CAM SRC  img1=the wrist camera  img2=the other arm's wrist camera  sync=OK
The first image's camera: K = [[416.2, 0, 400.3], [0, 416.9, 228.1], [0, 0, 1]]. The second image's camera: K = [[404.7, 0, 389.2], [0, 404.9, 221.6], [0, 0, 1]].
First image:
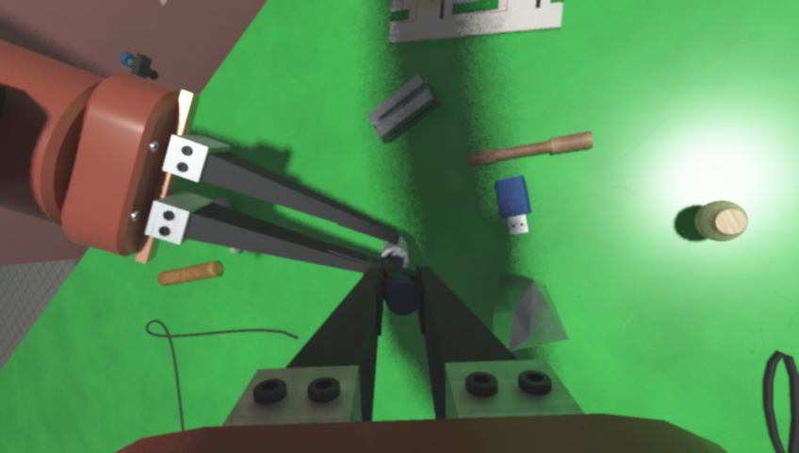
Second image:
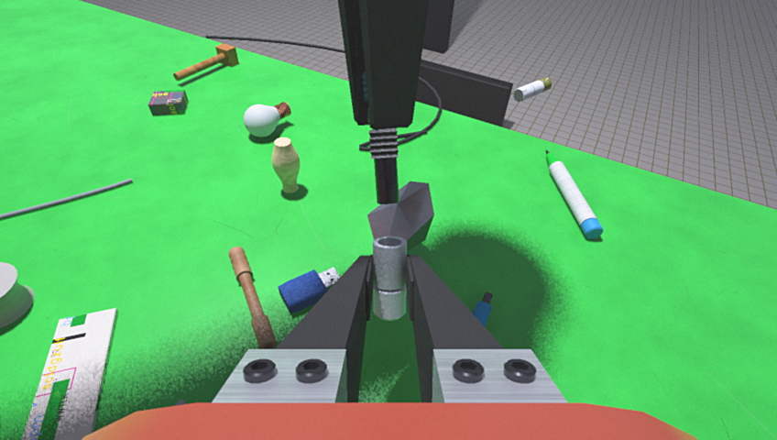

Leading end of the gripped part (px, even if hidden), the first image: (385, 265)
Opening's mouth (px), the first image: (394, 260)
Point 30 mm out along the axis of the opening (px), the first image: (394, 276)
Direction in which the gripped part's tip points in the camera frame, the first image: [-0.18, -0.17, 0.97]
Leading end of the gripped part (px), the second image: (388, 202)
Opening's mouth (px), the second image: (389, 241)
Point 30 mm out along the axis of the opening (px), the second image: (389, 172)
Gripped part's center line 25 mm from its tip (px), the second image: (384, 139)
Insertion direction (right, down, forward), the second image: [0.00, 0.95, 0.30]
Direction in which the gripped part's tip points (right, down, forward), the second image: [0.06, 0.99, 0.15]
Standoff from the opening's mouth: 18.6 mm
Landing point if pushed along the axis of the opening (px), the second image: (388, 246)
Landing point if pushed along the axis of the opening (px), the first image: (386, 256)

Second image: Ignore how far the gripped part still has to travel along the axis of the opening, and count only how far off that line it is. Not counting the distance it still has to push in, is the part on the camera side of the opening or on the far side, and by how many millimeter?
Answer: On the camera side, 5.1 mm.

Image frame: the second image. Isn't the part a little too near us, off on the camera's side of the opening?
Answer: Yes

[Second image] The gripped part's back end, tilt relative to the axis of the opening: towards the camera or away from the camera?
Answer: Away

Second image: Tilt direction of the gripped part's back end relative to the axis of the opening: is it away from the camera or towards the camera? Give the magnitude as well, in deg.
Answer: Away, 8.7°

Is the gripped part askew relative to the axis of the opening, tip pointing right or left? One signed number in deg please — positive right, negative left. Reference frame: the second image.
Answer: +3.6

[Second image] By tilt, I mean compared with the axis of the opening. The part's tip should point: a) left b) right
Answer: a

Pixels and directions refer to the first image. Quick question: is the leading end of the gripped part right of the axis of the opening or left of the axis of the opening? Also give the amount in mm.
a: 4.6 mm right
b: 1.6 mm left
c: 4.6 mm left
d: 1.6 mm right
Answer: c
